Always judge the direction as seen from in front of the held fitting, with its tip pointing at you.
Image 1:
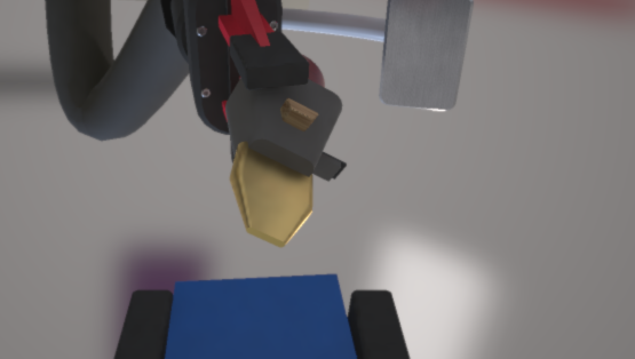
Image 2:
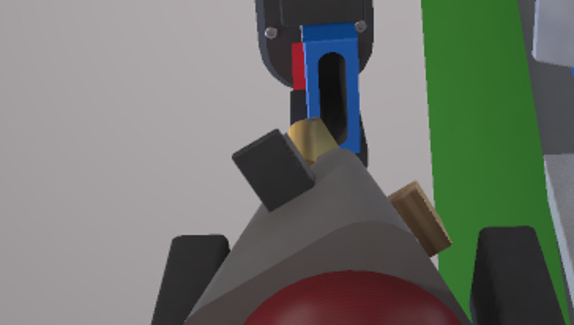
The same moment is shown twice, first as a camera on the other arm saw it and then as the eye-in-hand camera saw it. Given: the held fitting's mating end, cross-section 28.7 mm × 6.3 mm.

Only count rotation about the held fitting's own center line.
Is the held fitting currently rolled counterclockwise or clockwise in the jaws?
clockwise

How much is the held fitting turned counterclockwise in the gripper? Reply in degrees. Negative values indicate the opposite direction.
-28

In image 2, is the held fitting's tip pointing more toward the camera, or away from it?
away
